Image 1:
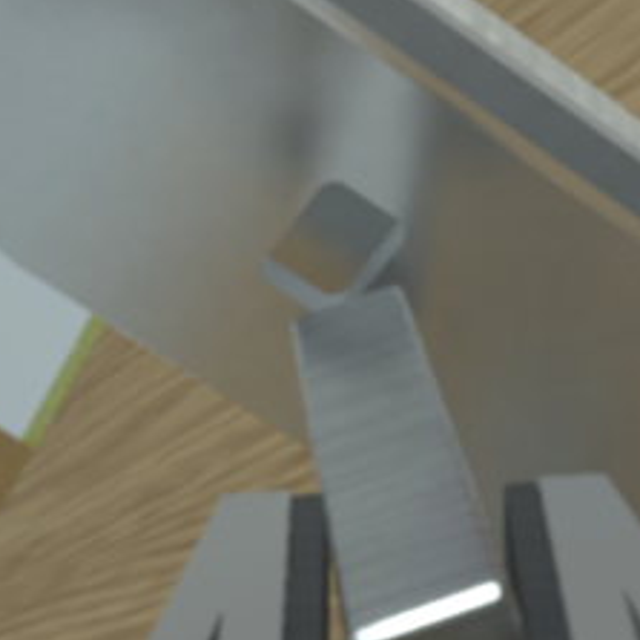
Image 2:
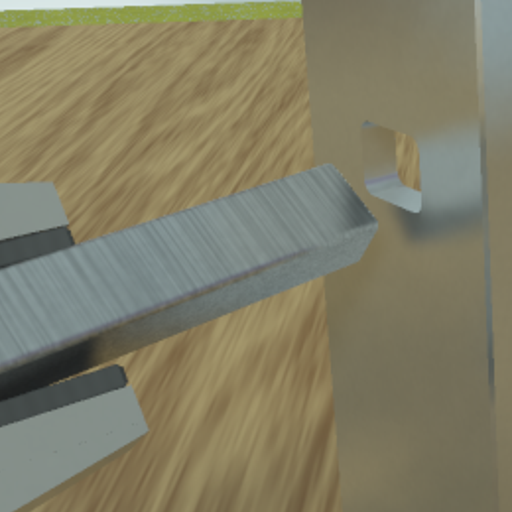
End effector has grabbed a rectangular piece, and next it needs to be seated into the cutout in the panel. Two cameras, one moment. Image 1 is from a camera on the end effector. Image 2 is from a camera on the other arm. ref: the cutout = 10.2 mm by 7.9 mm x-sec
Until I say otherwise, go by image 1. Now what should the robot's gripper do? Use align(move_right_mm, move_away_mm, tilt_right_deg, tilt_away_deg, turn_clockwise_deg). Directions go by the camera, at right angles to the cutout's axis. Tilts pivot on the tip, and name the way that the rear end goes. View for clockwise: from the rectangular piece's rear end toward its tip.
align(-1.8, -5.8, -5, 7, -37)

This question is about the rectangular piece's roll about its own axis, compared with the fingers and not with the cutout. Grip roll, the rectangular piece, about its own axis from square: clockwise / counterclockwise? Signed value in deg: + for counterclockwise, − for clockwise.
+15
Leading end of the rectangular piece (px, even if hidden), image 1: [356, 338]
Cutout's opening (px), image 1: [333, 251]
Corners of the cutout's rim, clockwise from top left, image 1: [330, 174], [412, 229], [335, 326], [253, 272]
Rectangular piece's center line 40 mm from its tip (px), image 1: [428, 607]
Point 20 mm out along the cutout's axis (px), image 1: [330, 381]
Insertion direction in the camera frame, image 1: [-0.06, -0.28, 0.96]
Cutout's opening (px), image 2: [390, 166]
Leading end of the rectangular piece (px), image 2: [346, 211]
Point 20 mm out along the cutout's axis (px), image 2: [208, 213]
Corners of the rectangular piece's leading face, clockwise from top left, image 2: [333, 164], [379, 223], [358, 258], [314, 200]
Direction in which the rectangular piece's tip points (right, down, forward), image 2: [0.67, -0.25, 0.70]
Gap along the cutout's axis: 3.3 mm
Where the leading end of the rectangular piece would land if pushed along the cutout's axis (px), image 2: [373, 203]
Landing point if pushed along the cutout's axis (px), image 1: [356, 318]
